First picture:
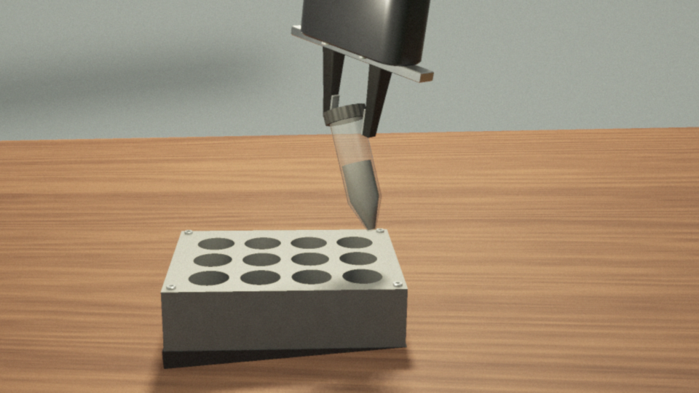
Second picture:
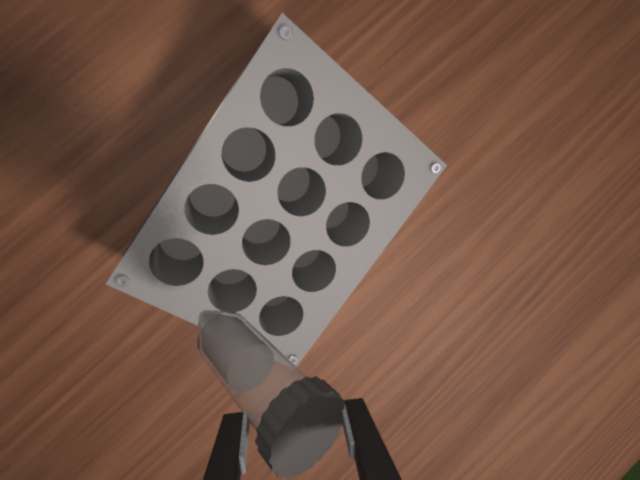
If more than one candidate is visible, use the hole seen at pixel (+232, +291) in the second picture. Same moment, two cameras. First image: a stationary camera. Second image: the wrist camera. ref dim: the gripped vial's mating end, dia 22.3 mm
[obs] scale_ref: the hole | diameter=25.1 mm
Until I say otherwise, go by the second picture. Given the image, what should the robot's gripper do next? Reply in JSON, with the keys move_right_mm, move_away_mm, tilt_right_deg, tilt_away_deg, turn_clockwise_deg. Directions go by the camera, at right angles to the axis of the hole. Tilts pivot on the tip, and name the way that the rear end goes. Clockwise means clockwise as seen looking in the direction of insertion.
{"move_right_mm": 13.4, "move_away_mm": -0.1, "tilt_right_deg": -23, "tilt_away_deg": 0, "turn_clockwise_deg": 0}
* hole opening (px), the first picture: (358, 258)
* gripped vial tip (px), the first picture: (371, 230)
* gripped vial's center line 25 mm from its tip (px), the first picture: (363, 192)
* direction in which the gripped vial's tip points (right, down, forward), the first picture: [0.22, 0.97, -0.04]
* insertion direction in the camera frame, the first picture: [-0.02, 0.96, 0.28]
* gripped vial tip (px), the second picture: (204, 315)
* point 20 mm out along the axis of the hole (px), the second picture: (234, 310)
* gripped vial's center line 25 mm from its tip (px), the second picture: (228, 342)
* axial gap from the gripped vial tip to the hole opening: 23 mm
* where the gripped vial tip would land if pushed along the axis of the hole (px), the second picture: (205, 293)
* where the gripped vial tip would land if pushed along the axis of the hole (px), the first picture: (371, 264)
